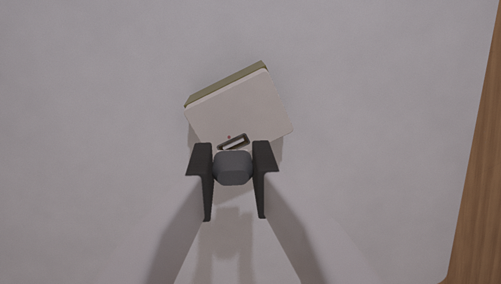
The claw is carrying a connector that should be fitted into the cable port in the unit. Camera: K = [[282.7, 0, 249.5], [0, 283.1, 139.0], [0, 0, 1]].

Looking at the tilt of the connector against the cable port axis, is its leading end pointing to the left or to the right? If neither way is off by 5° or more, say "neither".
neither

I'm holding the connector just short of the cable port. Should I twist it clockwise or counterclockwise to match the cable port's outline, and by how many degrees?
Counterclockwise, 24.8 degrees.

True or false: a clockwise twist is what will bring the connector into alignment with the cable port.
False
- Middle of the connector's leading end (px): (232, 154)
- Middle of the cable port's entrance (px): (233, 144)
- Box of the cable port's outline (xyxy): [218, 134, 248, 154]
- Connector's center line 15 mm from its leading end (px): (232, 165)
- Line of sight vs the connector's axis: 23.9°
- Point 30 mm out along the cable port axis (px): (233, 167)
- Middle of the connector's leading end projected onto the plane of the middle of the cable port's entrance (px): (232, 146)
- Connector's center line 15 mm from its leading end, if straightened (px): (232, 165)
